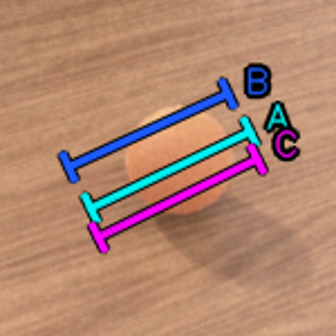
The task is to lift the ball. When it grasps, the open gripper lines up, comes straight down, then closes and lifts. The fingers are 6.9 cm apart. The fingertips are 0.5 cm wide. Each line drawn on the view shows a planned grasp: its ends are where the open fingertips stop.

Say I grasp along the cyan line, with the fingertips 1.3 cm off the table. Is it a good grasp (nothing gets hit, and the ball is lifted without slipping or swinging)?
Yes
